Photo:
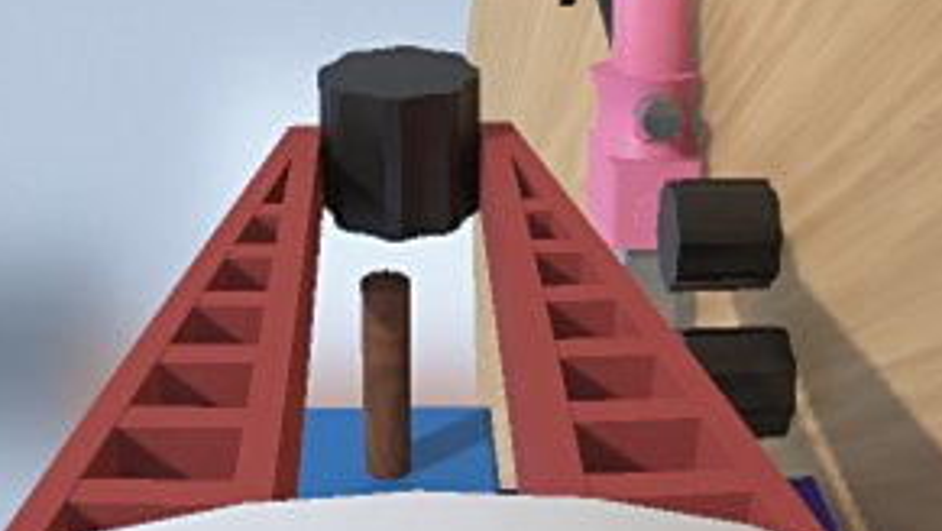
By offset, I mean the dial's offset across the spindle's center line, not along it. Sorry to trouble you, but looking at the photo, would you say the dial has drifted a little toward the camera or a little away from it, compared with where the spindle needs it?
away
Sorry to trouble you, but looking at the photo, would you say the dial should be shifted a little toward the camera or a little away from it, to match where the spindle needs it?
toward
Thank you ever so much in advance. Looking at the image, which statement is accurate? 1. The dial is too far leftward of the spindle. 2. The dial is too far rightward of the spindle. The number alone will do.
2
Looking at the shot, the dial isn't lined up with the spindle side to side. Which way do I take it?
Left
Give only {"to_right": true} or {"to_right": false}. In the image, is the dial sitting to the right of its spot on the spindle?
{"to_right": true}
